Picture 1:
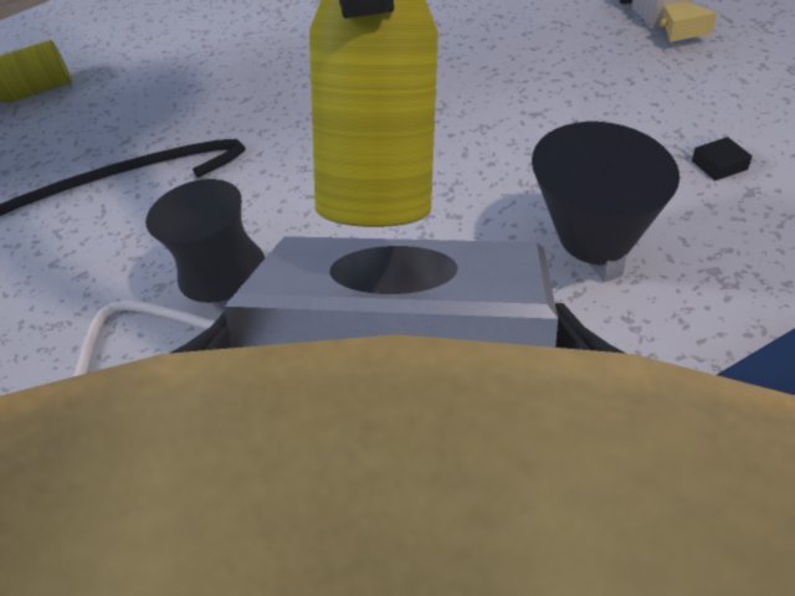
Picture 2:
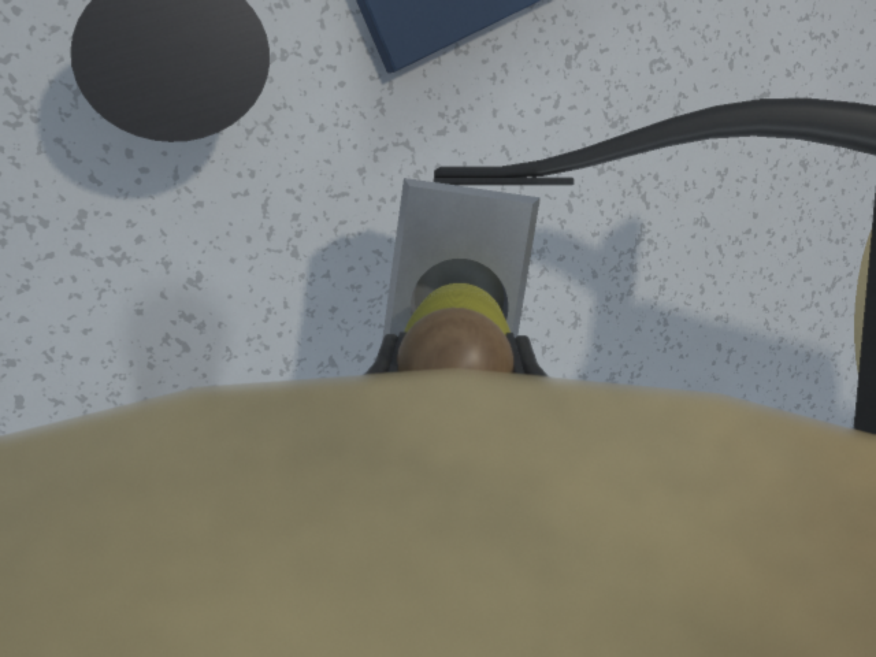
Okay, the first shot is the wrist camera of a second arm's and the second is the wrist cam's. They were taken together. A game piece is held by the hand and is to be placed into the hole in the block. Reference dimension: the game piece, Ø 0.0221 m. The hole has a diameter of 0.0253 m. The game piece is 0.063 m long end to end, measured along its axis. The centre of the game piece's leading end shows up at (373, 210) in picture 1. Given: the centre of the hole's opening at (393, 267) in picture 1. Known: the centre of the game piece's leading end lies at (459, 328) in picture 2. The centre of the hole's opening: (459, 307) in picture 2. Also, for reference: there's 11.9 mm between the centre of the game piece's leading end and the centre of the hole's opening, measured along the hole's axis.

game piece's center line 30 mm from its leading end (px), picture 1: (373, 41)
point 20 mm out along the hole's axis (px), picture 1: (391, 167)
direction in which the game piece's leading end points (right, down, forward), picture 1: [-0.02, 0.91, 0.40]
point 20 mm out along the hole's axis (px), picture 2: (459, 318)
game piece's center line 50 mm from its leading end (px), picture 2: (455, 362)
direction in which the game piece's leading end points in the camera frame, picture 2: [0.04, -0.12, 0.99]
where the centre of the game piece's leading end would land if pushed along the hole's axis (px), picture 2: (459, 321)
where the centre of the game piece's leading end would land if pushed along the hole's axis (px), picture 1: (375, 268)
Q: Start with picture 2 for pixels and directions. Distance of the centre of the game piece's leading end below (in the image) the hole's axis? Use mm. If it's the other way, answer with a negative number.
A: 3.6
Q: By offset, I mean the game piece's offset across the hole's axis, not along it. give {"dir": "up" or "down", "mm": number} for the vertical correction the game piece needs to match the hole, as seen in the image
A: {"dir": "up", "mm": 3.6}
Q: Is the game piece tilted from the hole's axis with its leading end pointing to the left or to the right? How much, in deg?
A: right, 1°
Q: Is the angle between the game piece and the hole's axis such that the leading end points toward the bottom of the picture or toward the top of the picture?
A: down
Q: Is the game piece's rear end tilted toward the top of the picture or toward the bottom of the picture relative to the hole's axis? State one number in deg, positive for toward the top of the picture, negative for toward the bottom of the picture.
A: 2
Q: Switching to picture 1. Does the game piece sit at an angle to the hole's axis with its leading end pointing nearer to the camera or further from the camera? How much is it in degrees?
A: nearer, 1°
